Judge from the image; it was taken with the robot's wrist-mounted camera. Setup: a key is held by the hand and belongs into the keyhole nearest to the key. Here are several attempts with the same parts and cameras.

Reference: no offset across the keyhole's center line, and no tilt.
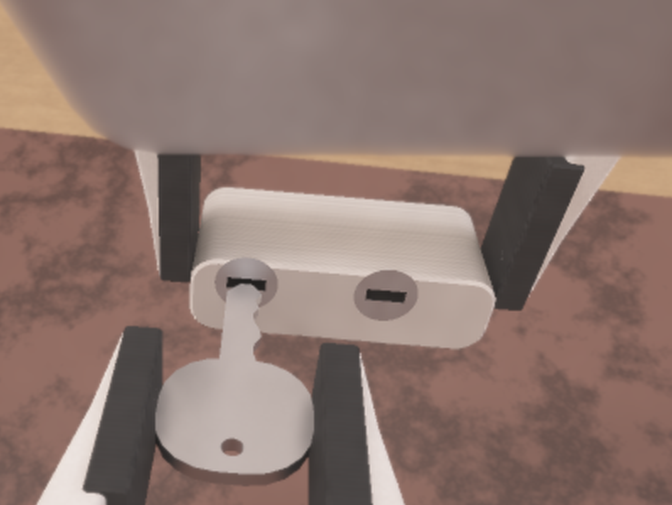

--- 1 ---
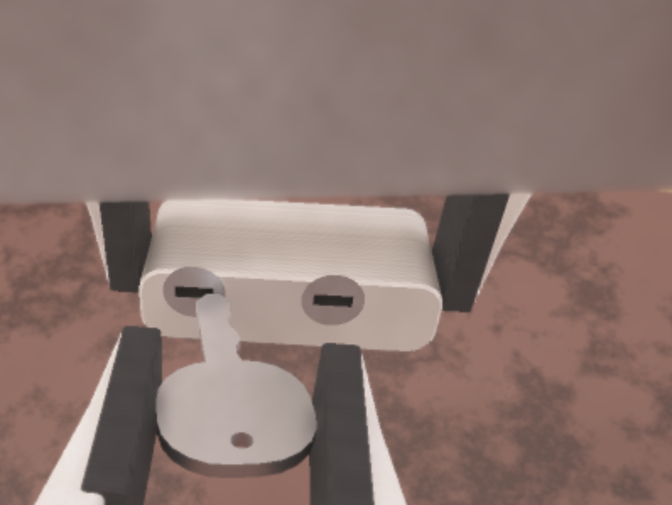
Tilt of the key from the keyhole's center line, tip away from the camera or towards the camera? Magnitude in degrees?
Away, 6 deg

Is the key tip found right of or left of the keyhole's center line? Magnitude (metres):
Right, 0.004 m

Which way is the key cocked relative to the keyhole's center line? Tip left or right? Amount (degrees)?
Left, 10 deg

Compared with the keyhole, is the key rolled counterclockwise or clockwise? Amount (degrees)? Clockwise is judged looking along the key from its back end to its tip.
Clockwise, 2 deg
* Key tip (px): [212, 297]

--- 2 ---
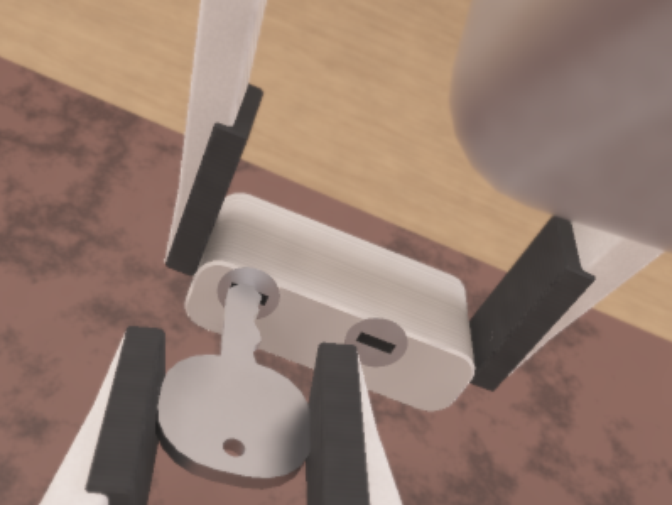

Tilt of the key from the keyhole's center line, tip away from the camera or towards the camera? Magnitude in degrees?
Towards, 1 deg

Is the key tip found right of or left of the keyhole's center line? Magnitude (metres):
Left, 0.001 m

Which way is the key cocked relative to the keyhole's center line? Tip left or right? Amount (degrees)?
Left, 5 deg

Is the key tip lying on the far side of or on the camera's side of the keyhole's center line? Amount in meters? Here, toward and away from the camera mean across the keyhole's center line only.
Camera's side, 0.001 m

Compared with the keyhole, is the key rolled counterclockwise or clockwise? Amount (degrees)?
Counterclockwise, 4 deg
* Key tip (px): [245, 288]

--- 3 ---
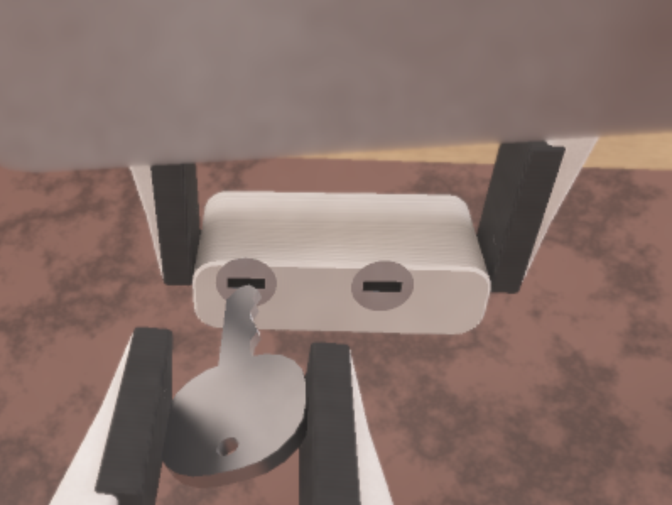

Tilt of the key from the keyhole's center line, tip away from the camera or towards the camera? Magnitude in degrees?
Away, 1 deg

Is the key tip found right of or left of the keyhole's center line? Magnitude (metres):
0.000 m

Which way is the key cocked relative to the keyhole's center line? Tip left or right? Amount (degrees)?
0 deg

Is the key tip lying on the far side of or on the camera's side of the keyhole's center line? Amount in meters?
Camera's side, 0.003 m

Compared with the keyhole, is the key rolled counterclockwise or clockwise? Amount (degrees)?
Counterclockwise, 22 deg
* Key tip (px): [245, 290]
